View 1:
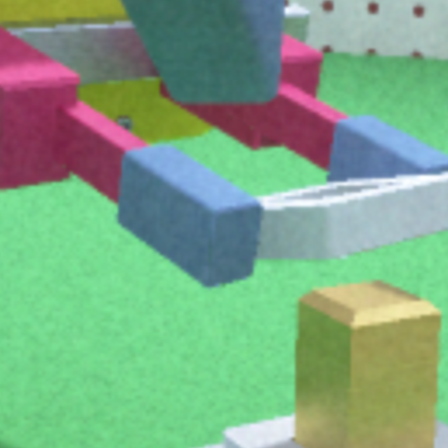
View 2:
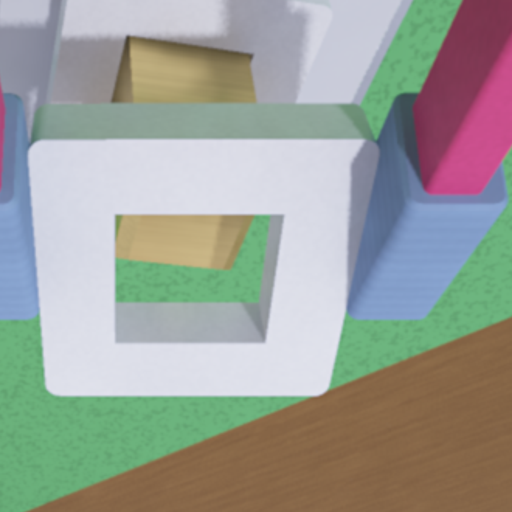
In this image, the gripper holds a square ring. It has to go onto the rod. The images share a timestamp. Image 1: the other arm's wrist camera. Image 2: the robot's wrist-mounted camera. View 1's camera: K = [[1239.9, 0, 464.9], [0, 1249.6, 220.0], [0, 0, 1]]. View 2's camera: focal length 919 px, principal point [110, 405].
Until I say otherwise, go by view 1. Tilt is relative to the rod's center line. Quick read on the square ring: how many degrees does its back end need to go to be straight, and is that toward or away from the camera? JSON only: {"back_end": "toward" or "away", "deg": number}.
{"back_end": "toward", "deg": 8}
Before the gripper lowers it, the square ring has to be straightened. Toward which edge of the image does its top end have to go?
Right
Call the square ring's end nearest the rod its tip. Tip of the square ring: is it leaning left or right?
Right.
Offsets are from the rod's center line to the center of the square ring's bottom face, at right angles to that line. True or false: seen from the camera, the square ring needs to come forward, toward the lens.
True
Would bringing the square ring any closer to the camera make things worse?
No
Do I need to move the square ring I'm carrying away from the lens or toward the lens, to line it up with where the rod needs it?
I need to move it toward the lens.
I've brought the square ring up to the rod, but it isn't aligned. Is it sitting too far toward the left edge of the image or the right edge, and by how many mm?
The left edge, 5.1 mm
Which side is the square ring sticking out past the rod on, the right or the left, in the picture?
left
